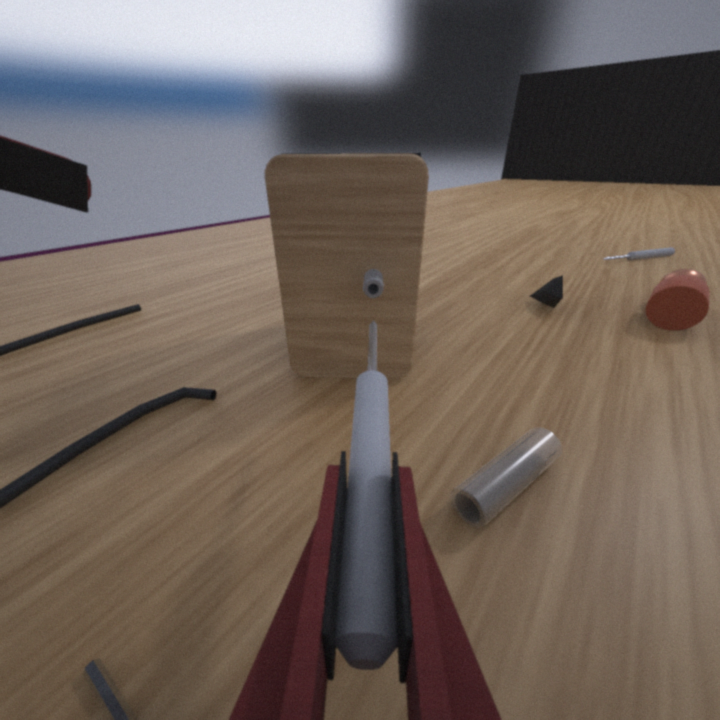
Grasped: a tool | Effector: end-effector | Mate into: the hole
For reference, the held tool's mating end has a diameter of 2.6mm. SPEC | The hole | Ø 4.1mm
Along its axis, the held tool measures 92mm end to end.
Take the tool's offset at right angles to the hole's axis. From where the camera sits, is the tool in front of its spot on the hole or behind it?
behind

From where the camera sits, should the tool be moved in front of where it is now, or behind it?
in front

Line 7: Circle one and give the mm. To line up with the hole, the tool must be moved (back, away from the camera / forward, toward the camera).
Forward, toward the camera, 7.9 mm

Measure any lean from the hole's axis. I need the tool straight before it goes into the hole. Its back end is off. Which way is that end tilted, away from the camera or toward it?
Away from the camera.

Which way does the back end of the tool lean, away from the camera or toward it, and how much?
Away from the camera, 3 degrees.

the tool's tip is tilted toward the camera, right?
yes
